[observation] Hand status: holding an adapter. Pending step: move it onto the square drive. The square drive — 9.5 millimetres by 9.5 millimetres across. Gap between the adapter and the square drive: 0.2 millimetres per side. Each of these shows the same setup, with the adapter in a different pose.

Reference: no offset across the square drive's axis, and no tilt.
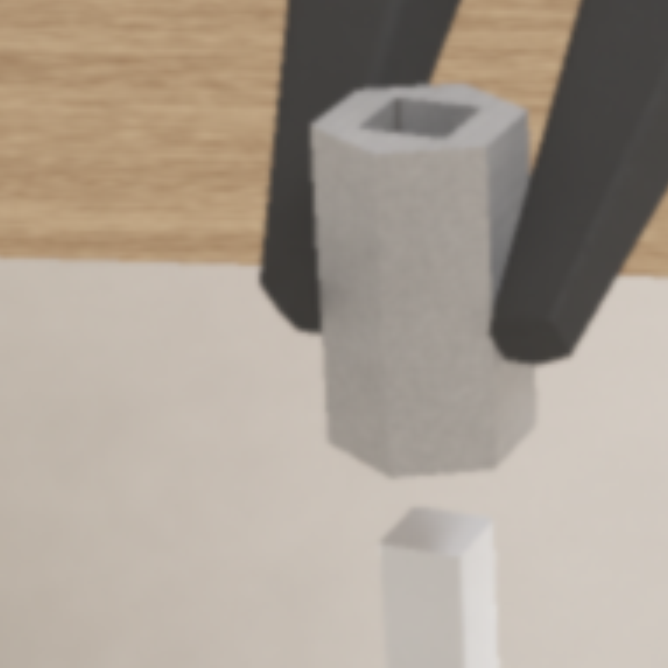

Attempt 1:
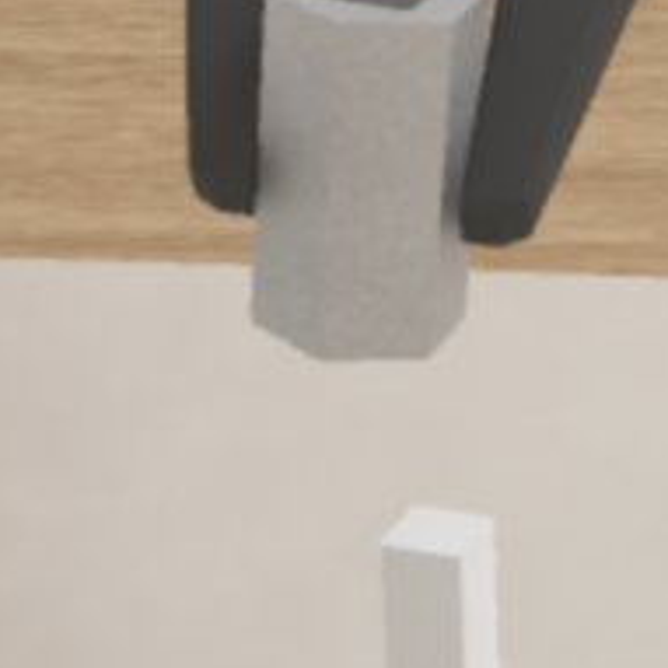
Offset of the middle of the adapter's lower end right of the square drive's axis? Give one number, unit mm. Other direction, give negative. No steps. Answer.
-7
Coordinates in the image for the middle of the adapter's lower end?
[358, 321]
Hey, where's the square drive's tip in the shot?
[436, 530]

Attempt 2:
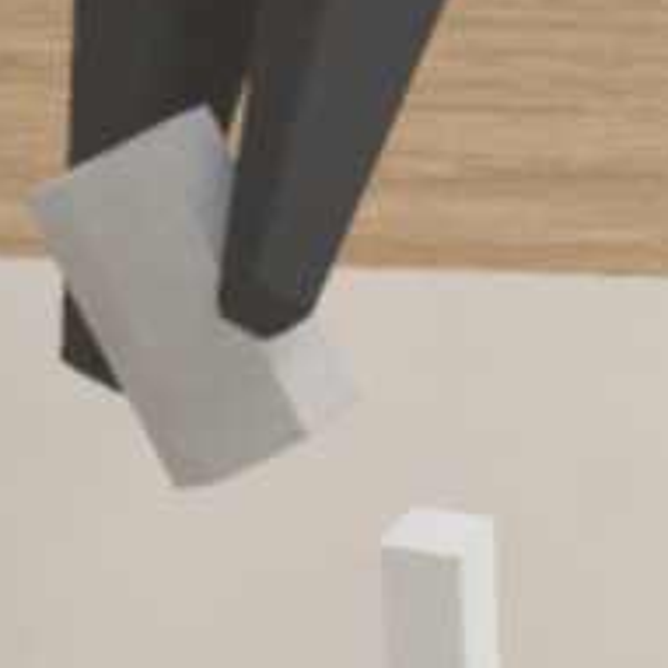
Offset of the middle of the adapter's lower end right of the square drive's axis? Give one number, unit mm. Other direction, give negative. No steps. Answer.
-18
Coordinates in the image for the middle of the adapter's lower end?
[268, 445]
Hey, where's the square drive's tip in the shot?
[436, 530]

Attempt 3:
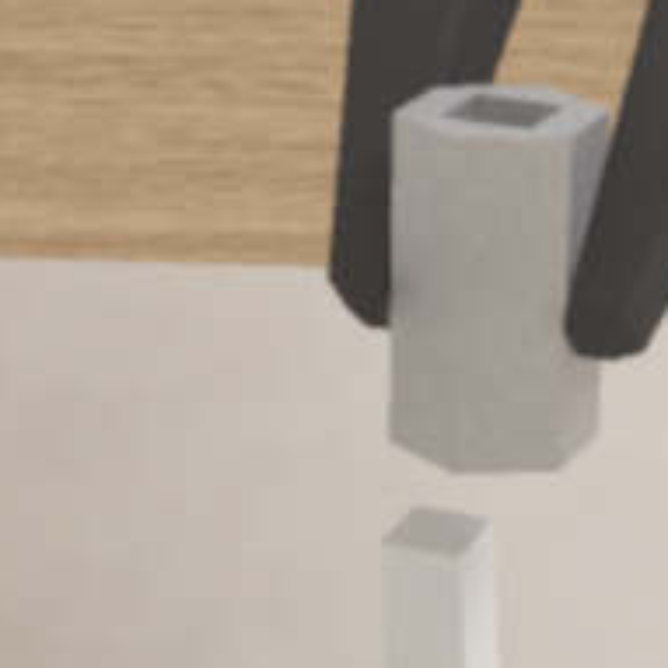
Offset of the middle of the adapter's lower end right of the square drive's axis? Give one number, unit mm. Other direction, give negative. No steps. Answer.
6
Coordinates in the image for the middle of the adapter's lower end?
[494, 439]
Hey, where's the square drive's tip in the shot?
[436, 530]
